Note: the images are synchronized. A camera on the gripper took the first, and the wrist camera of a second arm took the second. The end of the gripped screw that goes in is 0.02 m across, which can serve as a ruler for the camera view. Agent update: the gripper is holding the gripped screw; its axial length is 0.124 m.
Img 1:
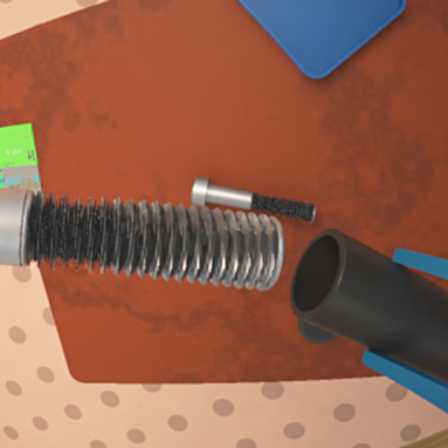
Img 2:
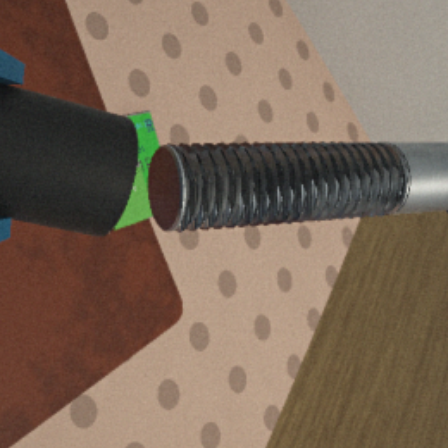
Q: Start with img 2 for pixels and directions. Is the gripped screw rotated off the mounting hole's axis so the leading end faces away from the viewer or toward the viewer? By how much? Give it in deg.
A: 0°

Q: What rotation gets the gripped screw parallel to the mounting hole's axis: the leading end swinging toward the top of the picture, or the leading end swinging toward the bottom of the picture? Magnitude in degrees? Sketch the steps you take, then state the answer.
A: Leading end at [162, 188]
50 mm back along its center line: [344, 180]
If it were straight, that would be at [337, 231]
The difference has a component of 50.8 px toward the top of the picture
At about 3.92 px/mm, that's 50.8 / 3.92 = 13.0 mm
Its tail end leans asin(13.0 / 50) = 15° that way, so its leading end points toward the bottom of the picture
Answer: up, 15°

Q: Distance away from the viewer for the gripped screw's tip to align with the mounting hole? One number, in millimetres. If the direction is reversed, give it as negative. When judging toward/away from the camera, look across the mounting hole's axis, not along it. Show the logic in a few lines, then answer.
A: Img 2: leading end at [162, 188], mounting hole at [112, 177]
Img 1: leading end at [270, 253], mounting hole at [315, 273]
Let g be the gap along the axis, d the offset away from img 2's camera, and s the offset downward in img 2
s ≈ -0.1 mm
In img 2 it looks 11.3 mm out along the axis: 0.94 g - 0.34 d = 11.3
In img 1 it looks 13.1 mm out along the axis: 0.87 g + 0.49 d + 0.01 s = 13.1
Solving: g = 13.2 mm, d = 3.3 mm
Answer: -3.3

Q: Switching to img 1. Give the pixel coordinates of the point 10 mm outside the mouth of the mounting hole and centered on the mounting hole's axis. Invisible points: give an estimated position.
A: [285, 259]

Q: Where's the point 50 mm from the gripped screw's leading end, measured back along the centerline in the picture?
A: [80, 233]

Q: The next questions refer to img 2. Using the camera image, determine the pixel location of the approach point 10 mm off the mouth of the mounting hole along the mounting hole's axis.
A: [155, 187]

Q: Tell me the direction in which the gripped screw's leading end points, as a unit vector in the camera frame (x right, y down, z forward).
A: [-0.87, 0.07, -0.49]

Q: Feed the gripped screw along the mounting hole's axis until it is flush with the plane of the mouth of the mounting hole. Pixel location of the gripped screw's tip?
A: [107, 175]

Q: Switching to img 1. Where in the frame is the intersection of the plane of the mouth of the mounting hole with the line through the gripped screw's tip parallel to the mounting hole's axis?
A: [310, 271]
